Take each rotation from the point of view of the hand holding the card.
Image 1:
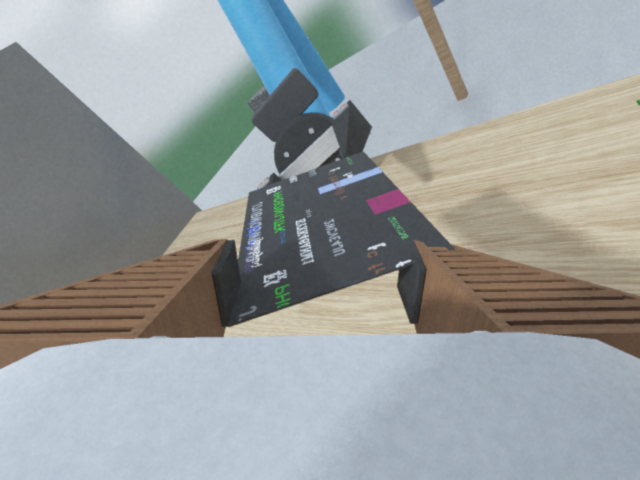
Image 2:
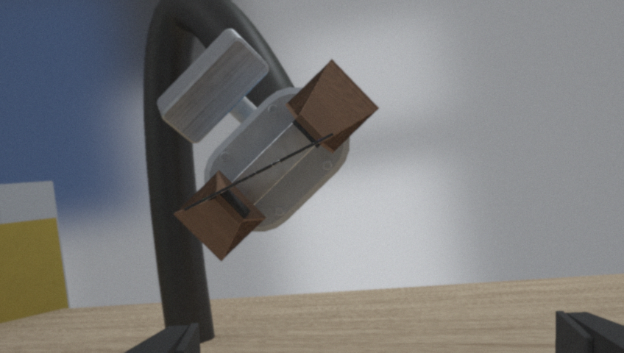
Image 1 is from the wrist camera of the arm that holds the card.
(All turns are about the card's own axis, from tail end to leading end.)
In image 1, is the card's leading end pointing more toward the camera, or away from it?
away
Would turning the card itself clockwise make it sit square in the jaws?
yes
